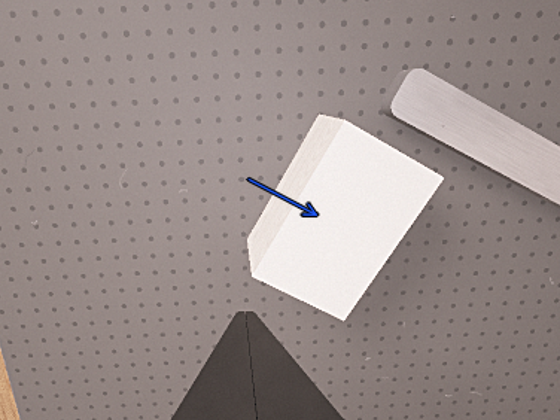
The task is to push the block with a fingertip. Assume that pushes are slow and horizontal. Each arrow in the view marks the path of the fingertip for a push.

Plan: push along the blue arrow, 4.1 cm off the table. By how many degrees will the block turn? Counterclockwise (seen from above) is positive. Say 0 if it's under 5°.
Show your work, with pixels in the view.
The push goes from (248, 179) to (316, 214).
In the view, it goes mostly right.
The center of mass is at (331, 213). Projected to the push's height, it's at (340, 224).
The push's line passes through the center of mass.
Pushing right, through the center of mass, slides it with almost no turn.
Answer: 0
